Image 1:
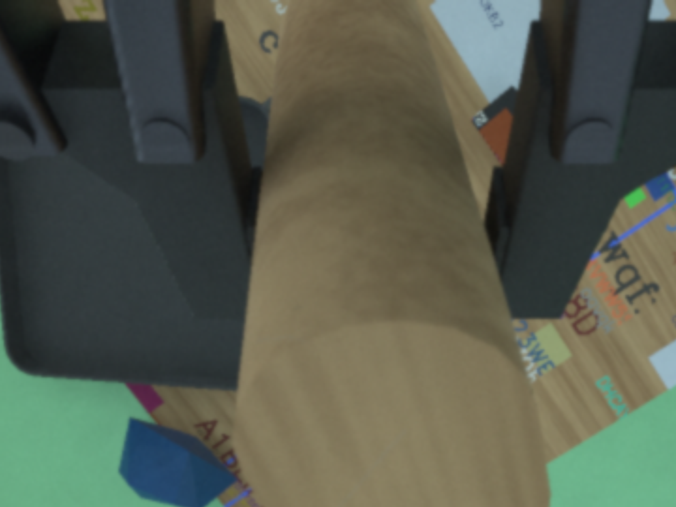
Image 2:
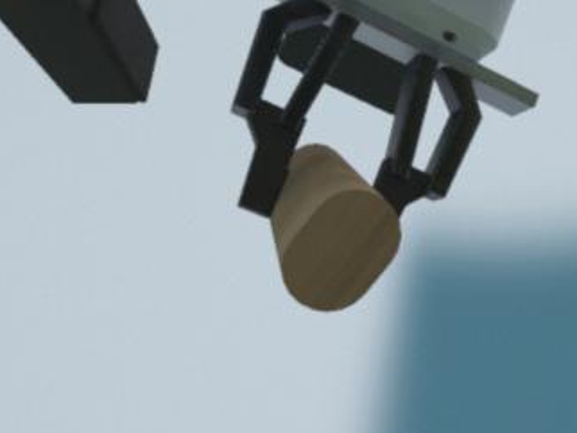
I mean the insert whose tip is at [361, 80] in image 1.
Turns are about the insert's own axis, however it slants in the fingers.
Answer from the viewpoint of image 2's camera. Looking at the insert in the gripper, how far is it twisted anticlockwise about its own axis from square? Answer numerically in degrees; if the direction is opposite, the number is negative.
-15
